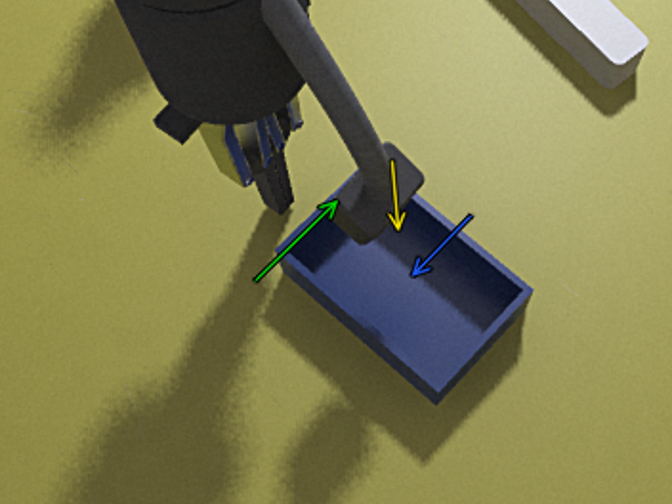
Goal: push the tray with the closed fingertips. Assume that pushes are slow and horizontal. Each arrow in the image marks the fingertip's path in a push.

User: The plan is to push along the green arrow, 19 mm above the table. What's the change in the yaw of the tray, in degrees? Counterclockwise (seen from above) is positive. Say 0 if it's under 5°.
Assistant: -31
